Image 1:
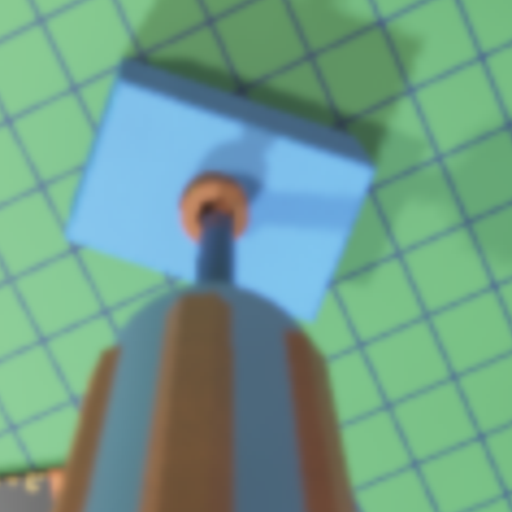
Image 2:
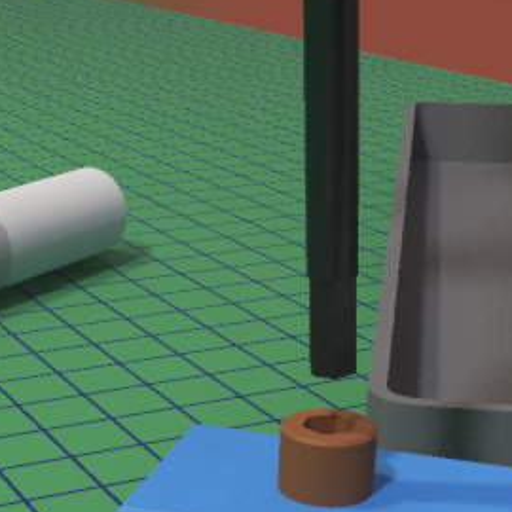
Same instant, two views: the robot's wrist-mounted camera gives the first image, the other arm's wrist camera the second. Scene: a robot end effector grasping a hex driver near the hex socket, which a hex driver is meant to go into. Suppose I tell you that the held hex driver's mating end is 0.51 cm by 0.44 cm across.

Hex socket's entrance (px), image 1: (215, 216)
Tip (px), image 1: (217, 226)
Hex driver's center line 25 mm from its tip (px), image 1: (215, 276)
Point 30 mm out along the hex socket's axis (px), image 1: (228, 279)
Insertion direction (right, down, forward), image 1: [0.05, -0.30, 0.95]
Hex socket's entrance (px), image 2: (329, 424)
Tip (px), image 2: (332, 372)
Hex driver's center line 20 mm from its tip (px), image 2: (331, 171)
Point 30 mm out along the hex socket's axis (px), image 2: (348, 124)
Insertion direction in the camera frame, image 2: [0.01, 0.90, 0.43]
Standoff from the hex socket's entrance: 5.6 mm
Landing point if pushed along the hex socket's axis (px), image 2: (329, 424)
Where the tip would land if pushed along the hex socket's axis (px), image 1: (215, 216)
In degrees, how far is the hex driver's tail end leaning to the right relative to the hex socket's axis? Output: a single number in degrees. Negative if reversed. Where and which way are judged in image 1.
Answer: -3.3
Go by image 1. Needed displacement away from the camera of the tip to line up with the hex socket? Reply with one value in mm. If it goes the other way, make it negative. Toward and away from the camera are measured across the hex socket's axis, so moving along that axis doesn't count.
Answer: 0.0
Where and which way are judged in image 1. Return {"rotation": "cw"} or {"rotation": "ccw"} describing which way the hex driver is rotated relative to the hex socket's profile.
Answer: {"rotation": "ccw"}
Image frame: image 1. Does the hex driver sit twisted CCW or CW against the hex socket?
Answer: It sits twisted 18.4° CCW.
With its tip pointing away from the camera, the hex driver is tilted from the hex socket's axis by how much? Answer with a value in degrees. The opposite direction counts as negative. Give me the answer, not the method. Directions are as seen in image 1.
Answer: 2.0
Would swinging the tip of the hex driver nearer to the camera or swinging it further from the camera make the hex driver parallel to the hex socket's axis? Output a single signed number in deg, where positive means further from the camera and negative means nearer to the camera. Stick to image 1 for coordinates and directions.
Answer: -2.0
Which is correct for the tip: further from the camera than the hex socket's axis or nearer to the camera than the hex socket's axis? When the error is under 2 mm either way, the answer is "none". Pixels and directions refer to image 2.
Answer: none
